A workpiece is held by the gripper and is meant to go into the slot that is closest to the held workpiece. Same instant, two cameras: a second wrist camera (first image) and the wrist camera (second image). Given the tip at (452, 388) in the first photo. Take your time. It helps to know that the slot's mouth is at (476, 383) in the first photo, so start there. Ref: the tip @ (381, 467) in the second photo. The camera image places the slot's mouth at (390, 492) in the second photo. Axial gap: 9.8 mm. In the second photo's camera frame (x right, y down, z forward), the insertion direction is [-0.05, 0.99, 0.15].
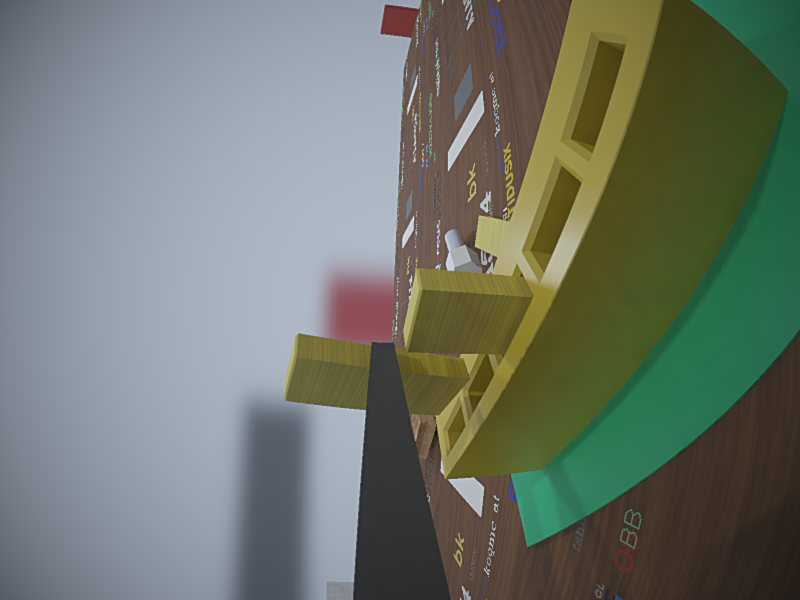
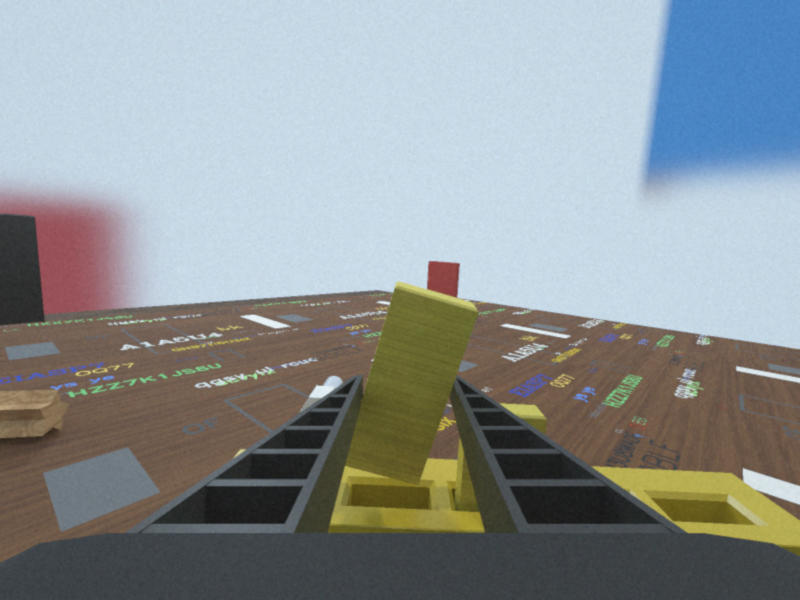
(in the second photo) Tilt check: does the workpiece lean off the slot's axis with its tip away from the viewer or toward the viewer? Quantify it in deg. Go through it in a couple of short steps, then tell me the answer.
If it were straight, the workpiece would be seen about 58° from end-on
It's seen about 54° from end-on
Its rear end leans 58 - 54 = 4° toward the viewer, so its tip points away from the viewer
So: 4° away
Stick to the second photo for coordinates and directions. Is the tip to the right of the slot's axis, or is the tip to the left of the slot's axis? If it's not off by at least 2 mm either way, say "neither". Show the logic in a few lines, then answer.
Tip at (381, 467), slot at (390, 492)
Gap along the axis ≈ 9.8 mm
Pushed straight in, it lands at (380, 491)
Its miss has a component of 9.9 px to the left
Scale that way ≈ 2.67 px/mm
Offset = 9.9 / 2.67 = 3.7 mm
So: Left
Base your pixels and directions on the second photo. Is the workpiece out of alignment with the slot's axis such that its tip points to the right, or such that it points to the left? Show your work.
Tip at (381, 467)
50 mm back along its center line: (420, 344)
If it were straight, that would be at (387, 335)
The difference has a component of 33.3 px to the right
At about 2.88 px/mm, that's 33.3 / 2.88 = 11.6 mm
Its rear end leans asin(11.6 / 50) = 13° that way, so its tip points to the left
So: Left
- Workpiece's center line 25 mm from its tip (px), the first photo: (398, 383)
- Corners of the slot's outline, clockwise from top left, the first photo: (483, 348), (491, 373), (469, 415), (463, 391)
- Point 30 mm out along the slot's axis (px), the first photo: (407, 382)
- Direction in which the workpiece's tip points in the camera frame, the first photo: [0.92, 0.18, 0.34]
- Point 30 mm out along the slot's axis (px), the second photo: (393, 416)
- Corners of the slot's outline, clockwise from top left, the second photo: (351, 479), (429, 482), (432, 506), (346, 502)
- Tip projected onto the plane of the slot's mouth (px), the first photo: (473, 388)
